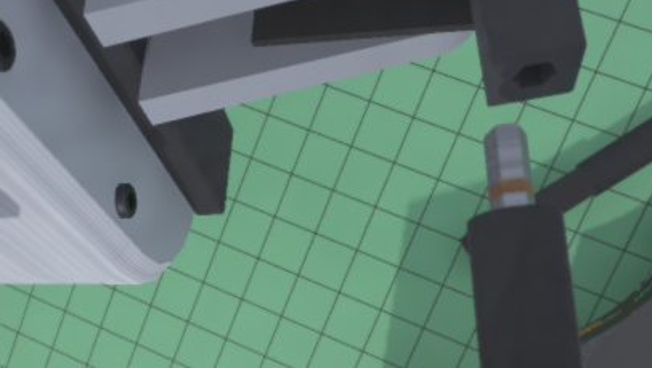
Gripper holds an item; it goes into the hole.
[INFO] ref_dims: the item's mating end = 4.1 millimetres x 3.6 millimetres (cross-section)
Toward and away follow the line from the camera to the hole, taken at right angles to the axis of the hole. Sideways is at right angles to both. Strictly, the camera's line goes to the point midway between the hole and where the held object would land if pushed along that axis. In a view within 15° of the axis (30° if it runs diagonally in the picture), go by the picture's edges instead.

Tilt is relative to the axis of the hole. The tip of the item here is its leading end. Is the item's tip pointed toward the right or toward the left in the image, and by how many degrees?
Toward the right, 3°

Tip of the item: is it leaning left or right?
Right.

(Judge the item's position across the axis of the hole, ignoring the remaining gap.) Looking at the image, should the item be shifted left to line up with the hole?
No

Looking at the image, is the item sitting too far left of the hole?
Yes

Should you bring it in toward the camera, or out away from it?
Out away from it

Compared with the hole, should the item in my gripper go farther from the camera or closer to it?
It should go farther from the camera.
